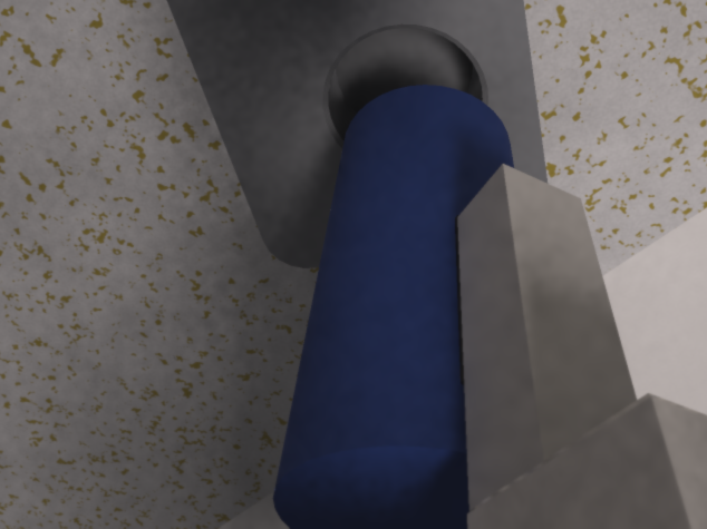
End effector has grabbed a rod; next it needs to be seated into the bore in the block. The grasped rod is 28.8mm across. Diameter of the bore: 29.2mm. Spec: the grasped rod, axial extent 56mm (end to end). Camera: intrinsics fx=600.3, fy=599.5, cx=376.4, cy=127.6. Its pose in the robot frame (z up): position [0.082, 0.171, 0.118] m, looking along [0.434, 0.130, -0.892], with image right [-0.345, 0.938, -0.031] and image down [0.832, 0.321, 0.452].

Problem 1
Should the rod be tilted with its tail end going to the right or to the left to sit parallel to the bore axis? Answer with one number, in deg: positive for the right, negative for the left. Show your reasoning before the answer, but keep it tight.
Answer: Tip at (426, 155)
50 mm back along its center line: (419, 451)
If it were straight, that would be at (447, 403)
The difference has a component of 30.1 px to the left
At about 9.75 px/mm, that's 30.1 / 9.75 = 3.1 mm
Its tail end leans asin(3.1 / 50) = 4° that way, so its tip points to the right
Final answer: 4
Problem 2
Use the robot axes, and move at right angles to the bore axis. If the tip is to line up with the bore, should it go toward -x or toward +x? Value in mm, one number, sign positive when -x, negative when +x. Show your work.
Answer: Move to the right ≈ -3.3 mm, along [-0.42, 0.91, 0.00]
Move away from the viewer ≈ -4.4 mm, along [0.91, 0.42, 0.00]
x: -3.3 × -0.42 + -4.4 × 0.91 = -2.6 mm
Final answer: 2.6
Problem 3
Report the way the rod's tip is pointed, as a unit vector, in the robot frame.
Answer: [-0.18, -0.01, -0.98]
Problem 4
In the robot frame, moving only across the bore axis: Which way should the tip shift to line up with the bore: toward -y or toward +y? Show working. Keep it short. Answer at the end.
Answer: Move to the right ≈ -3.3 mm, along [-0.42, 0.91, 0.00]
Move away from the viewer ≈ -4.4 mm, along [0.91, 0.42, 0.00]
y: -3.3 × 0.91 + -4.4 × 0.42 = -4.9 mm
Final answer: -y
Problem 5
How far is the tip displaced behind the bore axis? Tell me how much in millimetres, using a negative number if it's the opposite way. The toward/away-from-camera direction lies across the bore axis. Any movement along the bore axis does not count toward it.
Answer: 4.4
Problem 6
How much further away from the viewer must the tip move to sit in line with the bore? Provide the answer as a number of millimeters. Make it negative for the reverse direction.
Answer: -4.4
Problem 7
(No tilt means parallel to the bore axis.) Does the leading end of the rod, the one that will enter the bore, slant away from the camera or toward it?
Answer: toward
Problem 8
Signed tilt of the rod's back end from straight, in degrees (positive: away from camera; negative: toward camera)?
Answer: +10°
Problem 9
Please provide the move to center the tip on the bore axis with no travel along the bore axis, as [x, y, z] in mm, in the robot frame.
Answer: [-2.6, -4.8, 0.0]
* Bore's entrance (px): (405, 104)
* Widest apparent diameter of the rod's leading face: 167 px
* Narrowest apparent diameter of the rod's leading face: 129 px
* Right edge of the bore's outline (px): (483, 99)
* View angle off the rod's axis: 39°
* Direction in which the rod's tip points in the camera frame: [0.08, -0.60, 0.80]
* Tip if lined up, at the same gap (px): (405, 133)
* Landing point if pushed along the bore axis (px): (423, 124)
